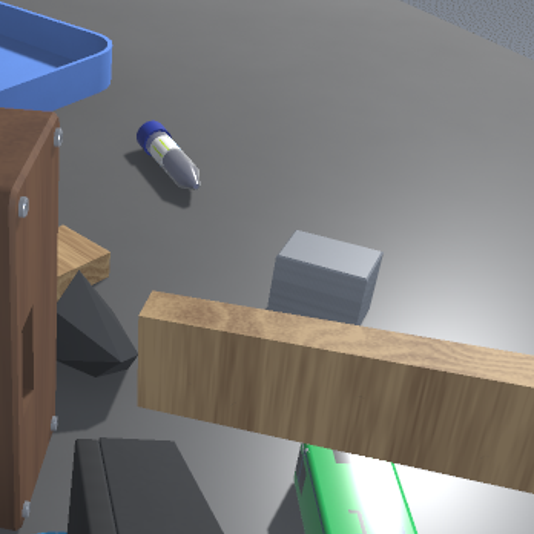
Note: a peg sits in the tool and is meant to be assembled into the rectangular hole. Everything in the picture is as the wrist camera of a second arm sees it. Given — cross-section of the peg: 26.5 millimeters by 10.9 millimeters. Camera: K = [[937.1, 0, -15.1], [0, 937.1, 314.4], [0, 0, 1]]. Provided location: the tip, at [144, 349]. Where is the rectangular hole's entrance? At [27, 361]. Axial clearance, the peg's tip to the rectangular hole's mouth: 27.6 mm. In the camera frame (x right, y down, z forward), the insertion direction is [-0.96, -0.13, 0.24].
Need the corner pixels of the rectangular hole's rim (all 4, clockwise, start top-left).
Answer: [33, 303], [33, 389], [22, 418], [21, 330]
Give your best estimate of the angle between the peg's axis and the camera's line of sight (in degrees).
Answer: 77°
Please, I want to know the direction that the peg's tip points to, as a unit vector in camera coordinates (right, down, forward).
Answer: [-0.91, -0.18, 0.38]
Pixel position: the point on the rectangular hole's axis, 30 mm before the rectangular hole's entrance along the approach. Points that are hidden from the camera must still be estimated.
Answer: [151, 379]
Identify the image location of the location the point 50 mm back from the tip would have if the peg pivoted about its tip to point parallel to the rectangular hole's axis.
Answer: [368, 380]
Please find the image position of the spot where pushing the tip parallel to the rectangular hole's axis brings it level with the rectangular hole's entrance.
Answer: [30, 333]
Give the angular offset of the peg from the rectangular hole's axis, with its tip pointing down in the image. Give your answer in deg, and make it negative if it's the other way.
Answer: -3
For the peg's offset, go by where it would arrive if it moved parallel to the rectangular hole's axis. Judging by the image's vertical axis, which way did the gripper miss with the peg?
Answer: Up
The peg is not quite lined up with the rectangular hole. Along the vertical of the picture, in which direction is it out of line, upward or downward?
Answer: Upward
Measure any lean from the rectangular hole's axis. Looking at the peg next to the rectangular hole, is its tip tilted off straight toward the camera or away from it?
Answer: Its tip is tilted off away from the camera.
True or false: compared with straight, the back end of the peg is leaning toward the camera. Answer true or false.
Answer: true
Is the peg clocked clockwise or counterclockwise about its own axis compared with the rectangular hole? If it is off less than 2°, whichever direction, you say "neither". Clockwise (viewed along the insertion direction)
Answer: neither
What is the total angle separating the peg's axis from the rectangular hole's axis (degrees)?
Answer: 9°
